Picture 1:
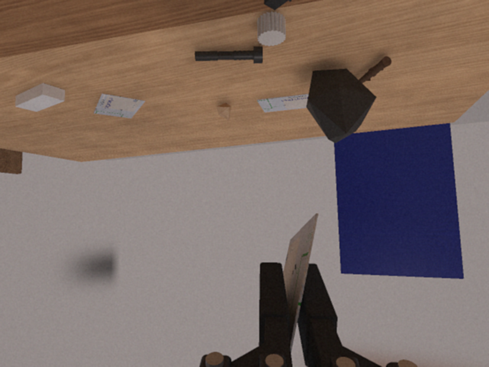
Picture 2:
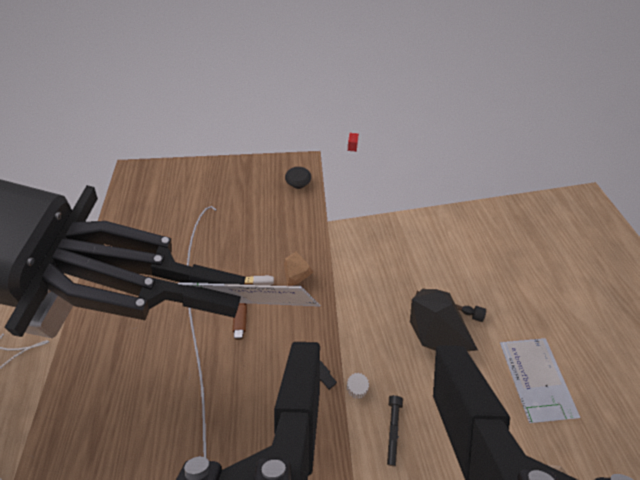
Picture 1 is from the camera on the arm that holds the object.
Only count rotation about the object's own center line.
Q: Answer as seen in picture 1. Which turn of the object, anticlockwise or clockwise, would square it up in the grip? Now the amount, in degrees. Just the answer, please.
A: Anticlockwise, 13 degrees
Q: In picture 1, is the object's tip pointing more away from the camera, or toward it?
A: Away
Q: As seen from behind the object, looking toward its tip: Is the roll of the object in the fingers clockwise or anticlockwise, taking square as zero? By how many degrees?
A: Clockwise, 13 degrees
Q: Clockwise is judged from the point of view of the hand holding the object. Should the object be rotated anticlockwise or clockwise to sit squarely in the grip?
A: Anticlockwise
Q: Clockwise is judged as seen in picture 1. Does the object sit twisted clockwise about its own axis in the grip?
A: Yes
